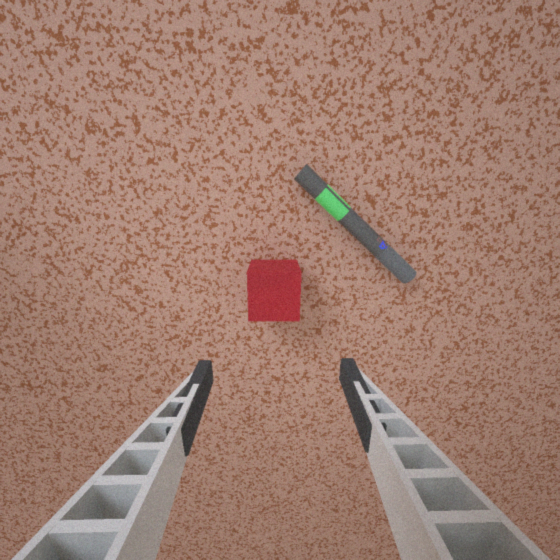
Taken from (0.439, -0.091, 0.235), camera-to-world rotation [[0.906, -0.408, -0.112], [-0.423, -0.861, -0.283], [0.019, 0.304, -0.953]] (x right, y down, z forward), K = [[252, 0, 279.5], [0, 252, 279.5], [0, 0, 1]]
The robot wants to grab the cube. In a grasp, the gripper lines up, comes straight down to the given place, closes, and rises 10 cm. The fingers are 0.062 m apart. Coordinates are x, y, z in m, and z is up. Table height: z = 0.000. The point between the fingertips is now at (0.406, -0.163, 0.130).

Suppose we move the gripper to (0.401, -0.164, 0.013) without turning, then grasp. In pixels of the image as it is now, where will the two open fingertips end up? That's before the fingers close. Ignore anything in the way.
(238, 292) and (304, 291)

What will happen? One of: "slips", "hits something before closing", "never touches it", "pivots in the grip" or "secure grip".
secure grip
